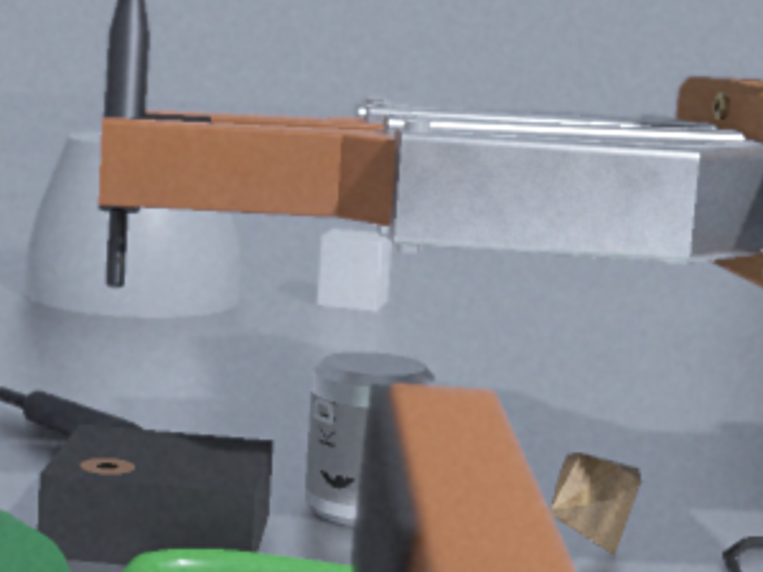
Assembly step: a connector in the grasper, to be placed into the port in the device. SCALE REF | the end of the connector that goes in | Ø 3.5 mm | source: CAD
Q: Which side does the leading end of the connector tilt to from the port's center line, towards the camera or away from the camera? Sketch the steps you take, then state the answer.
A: If it were straight, the connector would be seen about 80° from end-on
It's seen about 98° from end-on
Its rear end leans 98 - 80 = 18° away from the camera, so its leading end points towards the camera
So: Towards

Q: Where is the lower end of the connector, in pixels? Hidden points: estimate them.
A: (114,287)

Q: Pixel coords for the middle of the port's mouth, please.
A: (107,466)

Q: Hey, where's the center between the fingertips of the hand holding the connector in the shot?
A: (102,154)

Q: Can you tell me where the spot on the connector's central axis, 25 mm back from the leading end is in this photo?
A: (122,149)

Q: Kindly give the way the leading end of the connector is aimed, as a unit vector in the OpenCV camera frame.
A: [-0.05, 0.98, -0.17]

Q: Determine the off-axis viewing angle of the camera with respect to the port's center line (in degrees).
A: 73

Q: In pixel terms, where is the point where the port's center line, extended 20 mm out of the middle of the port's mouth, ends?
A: (112,358)

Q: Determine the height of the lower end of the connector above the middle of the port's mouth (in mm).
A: 33.0

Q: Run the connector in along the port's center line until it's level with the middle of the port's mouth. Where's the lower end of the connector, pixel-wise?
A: (106,467)

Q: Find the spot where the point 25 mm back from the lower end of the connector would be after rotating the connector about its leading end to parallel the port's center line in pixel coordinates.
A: (120,146)
